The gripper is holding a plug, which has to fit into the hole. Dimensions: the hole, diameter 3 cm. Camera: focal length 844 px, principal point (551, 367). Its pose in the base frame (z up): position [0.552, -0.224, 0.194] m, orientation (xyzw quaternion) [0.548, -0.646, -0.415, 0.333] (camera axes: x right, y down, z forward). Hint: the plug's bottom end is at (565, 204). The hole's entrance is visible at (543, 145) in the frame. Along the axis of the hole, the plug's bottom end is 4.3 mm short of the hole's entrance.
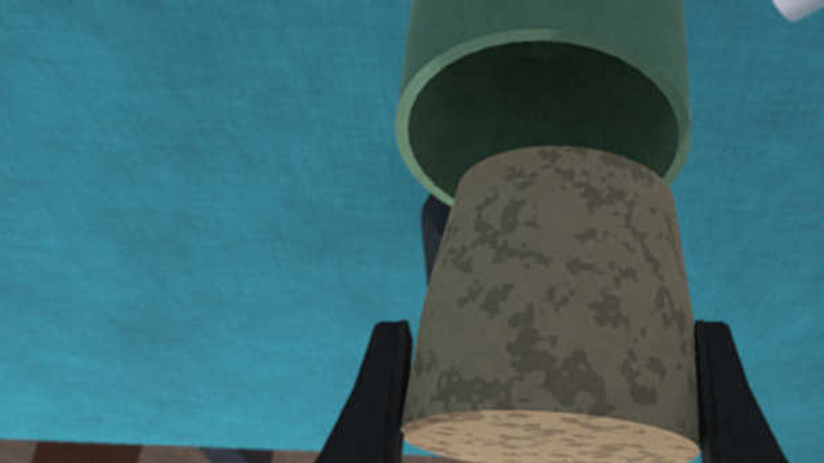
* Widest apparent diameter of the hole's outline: 271 px
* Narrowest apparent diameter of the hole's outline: 182 px
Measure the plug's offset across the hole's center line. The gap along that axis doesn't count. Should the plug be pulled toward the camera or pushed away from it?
pulled
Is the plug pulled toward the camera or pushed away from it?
pushed
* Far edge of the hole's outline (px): (542, 224)
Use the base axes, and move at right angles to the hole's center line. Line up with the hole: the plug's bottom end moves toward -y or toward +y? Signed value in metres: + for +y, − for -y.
0.0017
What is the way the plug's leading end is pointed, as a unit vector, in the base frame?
[0.15, -0.07, -0.99]
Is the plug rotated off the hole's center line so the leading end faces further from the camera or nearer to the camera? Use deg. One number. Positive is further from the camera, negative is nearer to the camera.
-9
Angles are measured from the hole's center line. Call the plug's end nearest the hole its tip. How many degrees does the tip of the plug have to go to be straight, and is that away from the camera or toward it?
9°, away from the camera
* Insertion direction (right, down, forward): [0.02, -0.90, 0.43]
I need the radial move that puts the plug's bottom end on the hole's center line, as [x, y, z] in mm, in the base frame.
[5.4, 1.7, 0.0]
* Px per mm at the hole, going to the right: 9.0
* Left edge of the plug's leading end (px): (457, 197)
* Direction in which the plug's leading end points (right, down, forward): [0.06, -0.96, 0.28]
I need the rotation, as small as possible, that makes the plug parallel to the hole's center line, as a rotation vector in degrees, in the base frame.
[4, 9, 0]
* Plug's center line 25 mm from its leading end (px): (551, 416)
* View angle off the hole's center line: 50°
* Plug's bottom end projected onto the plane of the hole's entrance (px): (565, 174)
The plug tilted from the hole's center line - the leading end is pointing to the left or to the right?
Right
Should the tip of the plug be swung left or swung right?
It should be swung left.
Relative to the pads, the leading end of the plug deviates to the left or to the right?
Right
